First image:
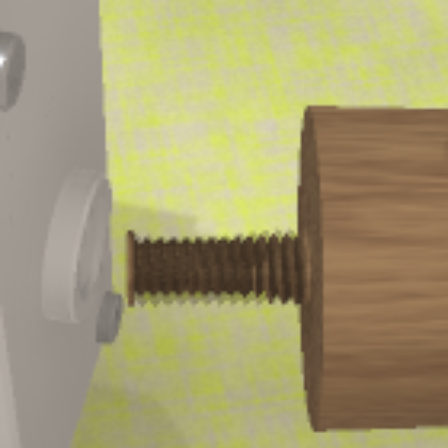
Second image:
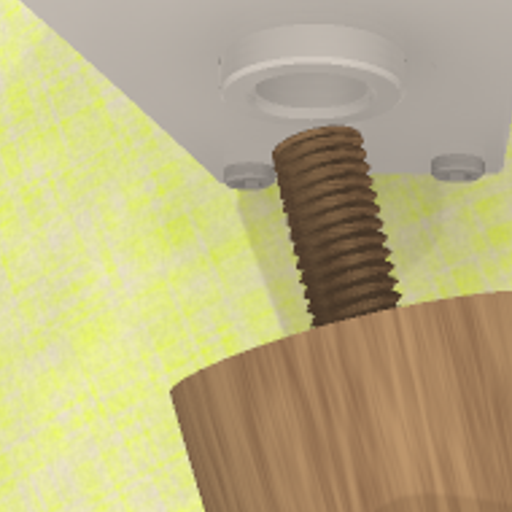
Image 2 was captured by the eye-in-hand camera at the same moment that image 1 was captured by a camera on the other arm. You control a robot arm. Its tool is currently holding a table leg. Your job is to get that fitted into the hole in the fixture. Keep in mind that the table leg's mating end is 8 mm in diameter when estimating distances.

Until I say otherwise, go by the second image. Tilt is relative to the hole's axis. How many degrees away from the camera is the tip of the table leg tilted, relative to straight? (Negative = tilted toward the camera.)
3°
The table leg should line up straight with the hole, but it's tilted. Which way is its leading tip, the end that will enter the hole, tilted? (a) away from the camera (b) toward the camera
a
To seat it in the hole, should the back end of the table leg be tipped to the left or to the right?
left
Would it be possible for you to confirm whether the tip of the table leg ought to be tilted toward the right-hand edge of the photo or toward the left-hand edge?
It ought to be tilted toward the right-hand edge.
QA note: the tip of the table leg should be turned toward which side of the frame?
Right
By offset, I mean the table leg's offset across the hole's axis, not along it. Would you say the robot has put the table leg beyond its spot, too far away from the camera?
Yes
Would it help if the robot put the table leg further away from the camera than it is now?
No
